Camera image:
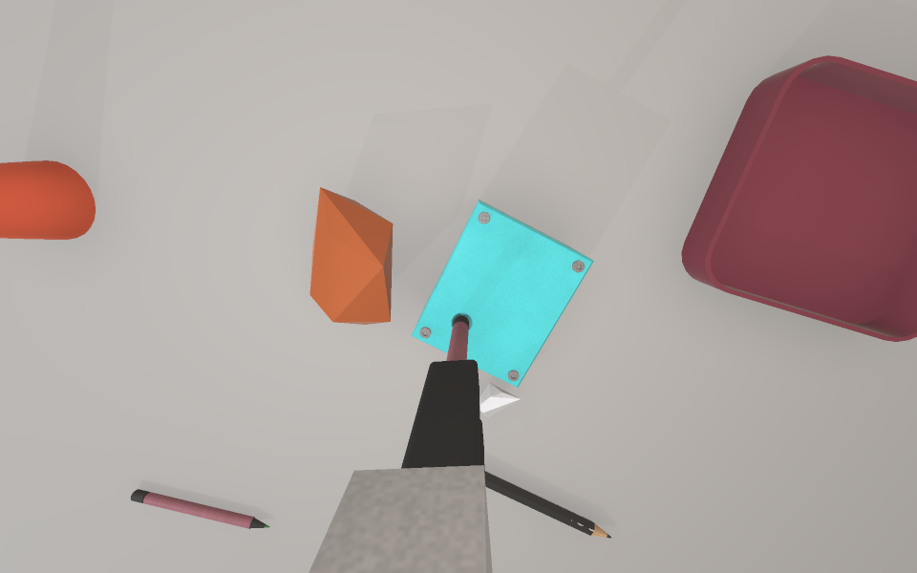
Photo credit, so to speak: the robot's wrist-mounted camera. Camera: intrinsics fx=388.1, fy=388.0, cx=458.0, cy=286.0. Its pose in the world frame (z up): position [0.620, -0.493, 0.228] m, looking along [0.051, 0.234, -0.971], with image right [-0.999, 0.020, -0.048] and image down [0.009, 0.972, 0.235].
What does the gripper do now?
It's lined up and straight, so guide it straight in.

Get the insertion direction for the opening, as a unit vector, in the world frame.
[0.00, 0.00, -1.00]

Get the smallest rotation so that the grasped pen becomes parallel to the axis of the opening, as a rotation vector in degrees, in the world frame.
[0, 0, 0]

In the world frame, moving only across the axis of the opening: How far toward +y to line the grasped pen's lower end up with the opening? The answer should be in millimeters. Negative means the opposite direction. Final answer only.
0.4
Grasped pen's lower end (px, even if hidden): (461, 322)
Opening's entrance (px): (462, 323)
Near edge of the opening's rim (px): (463, 313)
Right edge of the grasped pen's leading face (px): (467, 323)
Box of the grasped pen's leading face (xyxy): [455, 317, 467, 328]
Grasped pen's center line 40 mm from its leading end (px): (457, 356)
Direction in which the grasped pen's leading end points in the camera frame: [0.05, -0.24, 0.97]
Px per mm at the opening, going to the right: 2.1
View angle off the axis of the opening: 19 degrees
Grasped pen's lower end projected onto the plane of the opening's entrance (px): (461, 322)
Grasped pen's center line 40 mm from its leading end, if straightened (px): (457, 356)
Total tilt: 0 degrees
